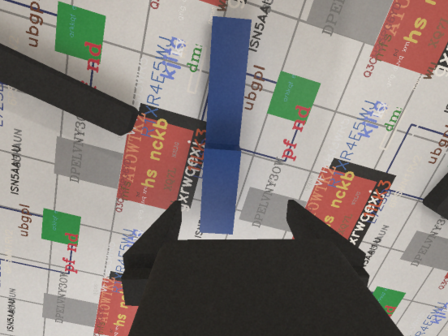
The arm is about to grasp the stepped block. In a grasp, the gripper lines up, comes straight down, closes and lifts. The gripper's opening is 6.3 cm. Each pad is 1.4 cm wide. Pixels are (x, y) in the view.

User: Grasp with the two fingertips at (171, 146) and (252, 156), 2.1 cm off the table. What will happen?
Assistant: It's held firmly, and lifts cleanly.
